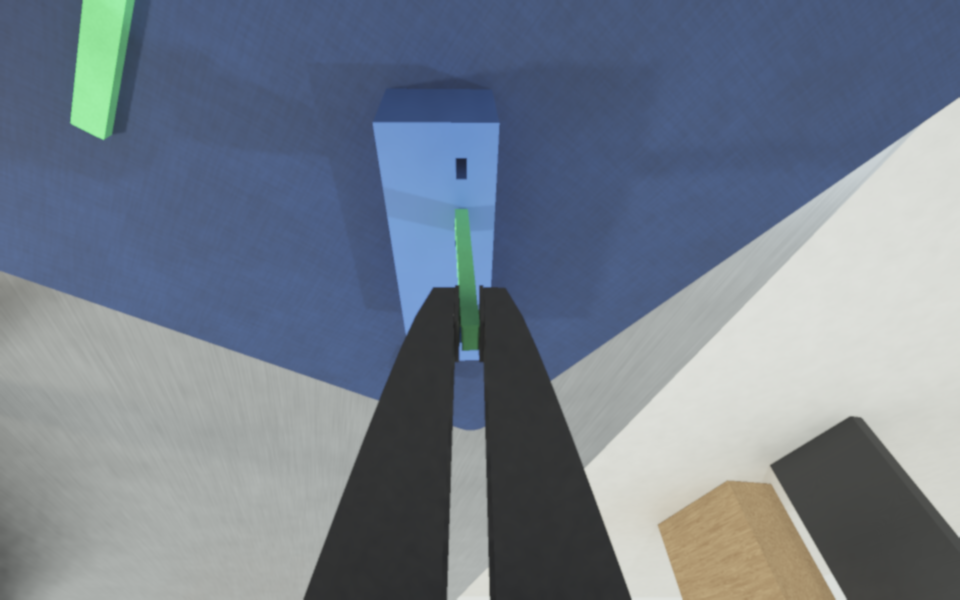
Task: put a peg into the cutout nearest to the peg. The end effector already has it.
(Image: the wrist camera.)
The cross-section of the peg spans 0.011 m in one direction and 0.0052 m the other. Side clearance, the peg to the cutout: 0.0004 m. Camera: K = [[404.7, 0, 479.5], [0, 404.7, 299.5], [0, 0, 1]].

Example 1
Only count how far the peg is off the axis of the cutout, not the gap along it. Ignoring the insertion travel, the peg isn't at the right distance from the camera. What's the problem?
It's too close to the camera.
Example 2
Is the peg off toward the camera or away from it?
toward
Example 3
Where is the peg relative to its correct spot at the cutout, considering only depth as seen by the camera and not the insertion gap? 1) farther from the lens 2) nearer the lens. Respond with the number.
2
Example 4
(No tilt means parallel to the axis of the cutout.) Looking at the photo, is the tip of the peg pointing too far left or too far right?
It's pointing too far left.
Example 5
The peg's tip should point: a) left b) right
b
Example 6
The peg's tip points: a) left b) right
a
